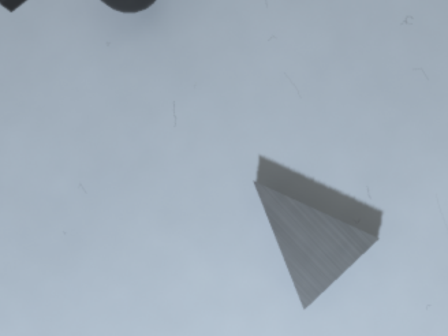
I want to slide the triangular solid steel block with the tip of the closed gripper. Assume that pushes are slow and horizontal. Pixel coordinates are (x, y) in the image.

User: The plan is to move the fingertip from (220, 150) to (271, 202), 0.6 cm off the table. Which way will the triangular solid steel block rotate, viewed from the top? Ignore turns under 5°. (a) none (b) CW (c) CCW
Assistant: a
